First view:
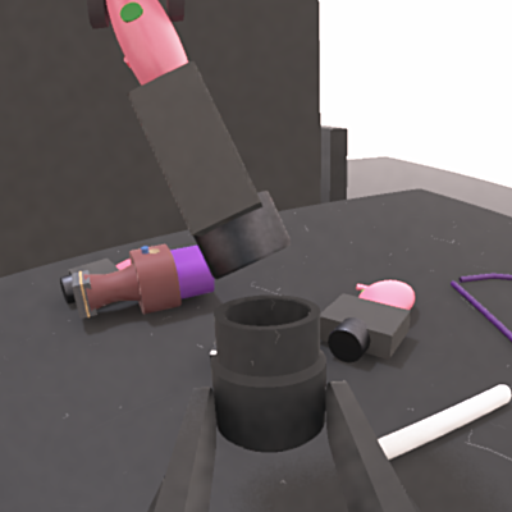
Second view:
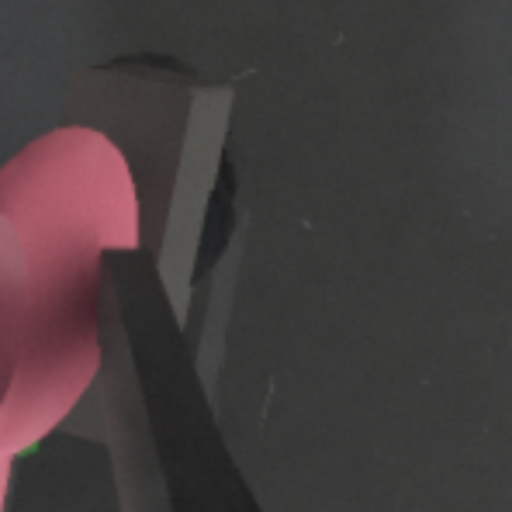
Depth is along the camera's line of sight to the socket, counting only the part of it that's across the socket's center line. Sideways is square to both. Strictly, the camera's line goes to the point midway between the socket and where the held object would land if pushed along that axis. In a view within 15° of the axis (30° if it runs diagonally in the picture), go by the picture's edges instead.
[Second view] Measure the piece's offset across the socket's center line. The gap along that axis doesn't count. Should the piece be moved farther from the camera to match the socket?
Yes
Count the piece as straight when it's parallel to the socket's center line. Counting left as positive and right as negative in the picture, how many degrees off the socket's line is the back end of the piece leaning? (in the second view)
13°
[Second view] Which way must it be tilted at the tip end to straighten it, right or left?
left
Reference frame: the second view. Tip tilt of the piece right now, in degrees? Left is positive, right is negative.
-13°
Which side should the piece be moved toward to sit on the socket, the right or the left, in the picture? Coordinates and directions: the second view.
right
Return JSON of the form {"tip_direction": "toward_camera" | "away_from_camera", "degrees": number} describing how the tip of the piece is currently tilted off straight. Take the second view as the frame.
{"tip_direction": "away_from_camera", "degrees": 22}
